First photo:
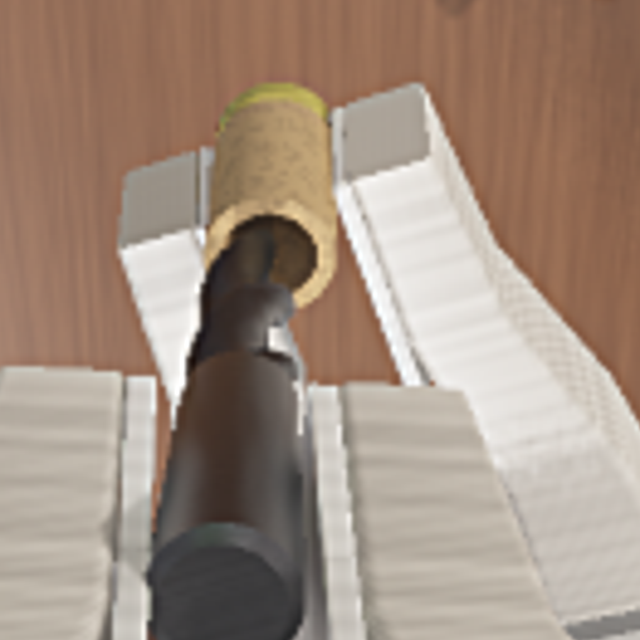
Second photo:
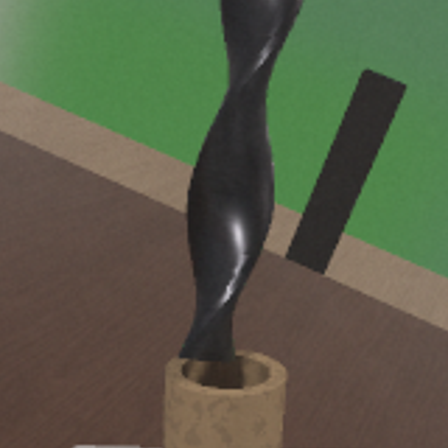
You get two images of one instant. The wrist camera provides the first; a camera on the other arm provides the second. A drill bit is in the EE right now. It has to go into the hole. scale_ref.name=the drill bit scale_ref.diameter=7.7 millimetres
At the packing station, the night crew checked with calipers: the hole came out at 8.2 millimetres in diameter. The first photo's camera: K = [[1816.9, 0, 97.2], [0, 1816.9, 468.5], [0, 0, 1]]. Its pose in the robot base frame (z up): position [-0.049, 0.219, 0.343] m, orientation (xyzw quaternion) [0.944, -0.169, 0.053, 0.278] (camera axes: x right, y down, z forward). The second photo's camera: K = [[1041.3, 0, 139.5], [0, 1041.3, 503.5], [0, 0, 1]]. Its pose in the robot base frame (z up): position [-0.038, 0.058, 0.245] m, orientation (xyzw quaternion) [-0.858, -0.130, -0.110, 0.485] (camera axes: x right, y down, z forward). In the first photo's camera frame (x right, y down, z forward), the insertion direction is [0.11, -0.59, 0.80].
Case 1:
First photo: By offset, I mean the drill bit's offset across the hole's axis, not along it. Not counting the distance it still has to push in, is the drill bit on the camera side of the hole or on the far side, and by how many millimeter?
On the far side, 0.8 mm.

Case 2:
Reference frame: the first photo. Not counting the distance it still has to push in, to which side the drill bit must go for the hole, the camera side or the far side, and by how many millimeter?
To the camera side, 0.8 mm.

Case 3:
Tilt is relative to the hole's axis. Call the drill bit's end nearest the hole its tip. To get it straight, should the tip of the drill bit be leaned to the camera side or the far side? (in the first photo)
Lean it 18° to the camera side.

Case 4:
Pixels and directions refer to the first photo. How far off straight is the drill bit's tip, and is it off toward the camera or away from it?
18°, away from the camera

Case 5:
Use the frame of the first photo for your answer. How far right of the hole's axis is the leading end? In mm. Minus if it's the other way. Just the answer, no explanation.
-1.5

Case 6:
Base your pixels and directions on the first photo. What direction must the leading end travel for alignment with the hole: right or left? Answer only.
right

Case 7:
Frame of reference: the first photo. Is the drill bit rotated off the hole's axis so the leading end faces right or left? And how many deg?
0 degrees
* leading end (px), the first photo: (249, 272)
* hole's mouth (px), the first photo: (269, 256)
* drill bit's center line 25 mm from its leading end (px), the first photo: (243, 348)
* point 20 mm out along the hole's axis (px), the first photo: (261, 389)
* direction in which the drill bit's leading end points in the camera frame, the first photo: [0.10, -0.32, 0.94]
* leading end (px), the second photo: (207, 358)
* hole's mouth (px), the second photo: (225, 371)
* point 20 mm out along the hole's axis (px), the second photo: (238, 142)
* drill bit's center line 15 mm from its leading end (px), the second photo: (233, 186)
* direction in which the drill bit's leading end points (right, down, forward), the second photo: [-0.13, 0.96, 0.24]
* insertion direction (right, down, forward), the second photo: [-0.01, 0.87, 0.50]
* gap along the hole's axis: 1.2 mm
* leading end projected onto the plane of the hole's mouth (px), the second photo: (206, 371)
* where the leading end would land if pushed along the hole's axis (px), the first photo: (250, 264)

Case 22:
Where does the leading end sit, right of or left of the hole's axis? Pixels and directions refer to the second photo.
left

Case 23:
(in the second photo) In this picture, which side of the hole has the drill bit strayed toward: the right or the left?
It has strayed toward the left.

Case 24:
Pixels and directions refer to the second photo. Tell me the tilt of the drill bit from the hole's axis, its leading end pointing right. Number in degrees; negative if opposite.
-6

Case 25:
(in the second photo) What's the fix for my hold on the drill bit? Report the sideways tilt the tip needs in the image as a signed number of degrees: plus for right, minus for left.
6°

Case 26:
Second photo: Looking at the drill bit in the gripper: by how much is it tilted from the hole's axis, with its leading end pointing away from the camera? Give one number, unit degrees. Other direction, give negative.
-17
